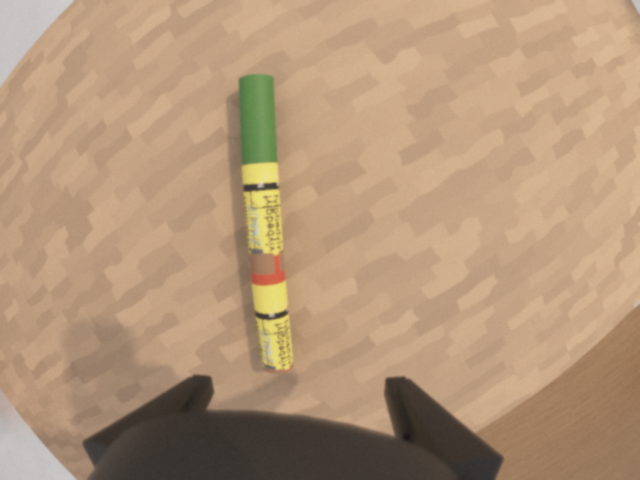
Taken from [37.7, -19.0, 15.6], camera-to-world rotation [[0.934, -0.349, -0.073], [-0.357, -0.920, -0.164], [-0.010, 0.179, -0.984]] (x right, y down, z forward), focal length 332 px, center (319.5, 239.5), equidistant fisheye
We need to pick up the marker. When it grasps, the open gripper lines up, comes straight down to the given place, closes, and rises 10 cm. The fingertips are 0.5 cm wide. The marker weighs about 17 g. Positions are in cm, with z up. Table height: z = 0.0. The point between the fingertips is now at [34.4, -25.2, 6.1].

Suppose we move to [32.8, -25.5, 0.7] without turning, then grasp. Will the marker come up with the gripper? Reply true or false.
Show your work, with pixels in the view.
Open fingertips: [219, 338] and [336, 339]
Their height above the table: 0.7 cm
Way in: clear.
The fingers overlap it by 0.9 cm from their tips.
Width at the pads: 1.5 cm
Once gripped, the pads press on it head-on.
Weight: about 17 g
Center of mass: [264, 230], 5.6 cm horizontally from the middle of where it's gripped
The pads can hold that.
Answer: true

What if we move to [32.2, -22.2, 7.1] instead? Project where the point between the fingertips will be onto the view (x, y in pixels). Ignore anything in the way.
[191, 349]

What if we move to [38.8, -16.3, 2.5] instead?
[324, 106]

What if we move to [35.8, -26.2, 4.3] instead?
[341, 372]

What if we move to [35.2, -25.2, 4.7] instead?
[319, 361]

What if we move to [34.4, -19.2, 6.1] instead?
[222, 226]

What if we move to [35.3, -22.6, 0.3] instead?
[302, 269]

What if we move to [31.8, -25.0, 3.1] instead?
[246, 361]

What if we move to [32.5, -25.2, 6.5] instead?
[244, 408]
